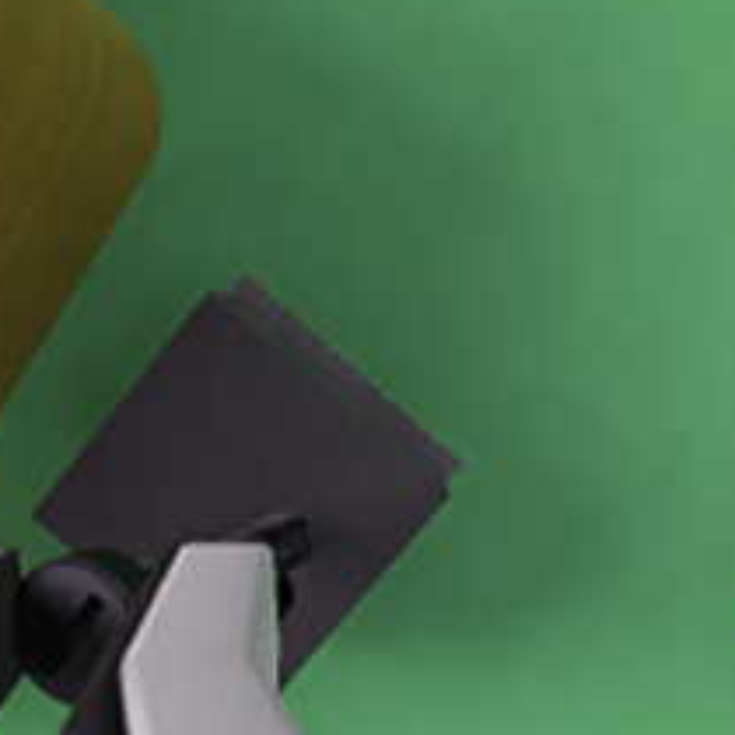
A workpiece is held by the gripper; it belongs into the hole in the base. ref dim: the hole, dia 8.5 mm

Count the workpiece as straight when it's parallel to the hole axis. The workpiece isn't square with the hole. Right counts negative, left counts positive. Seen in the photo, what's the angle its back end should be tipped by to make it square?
-18°
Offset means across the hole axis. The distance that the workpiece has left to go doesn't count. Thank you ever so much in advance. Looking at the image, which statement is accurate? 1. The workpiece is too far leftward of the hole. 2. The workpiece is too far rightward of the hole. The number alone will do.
2
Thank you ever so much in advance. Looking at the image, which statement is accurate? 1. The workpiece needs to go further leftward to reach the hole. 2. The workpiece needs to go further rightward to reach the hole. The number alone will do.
1
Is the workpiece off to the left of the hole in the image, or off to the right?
It's off to the right.
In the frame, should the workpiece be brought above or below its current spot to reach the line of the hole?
Below
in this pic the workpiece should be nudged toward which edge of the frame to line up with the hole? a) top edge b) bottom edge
b
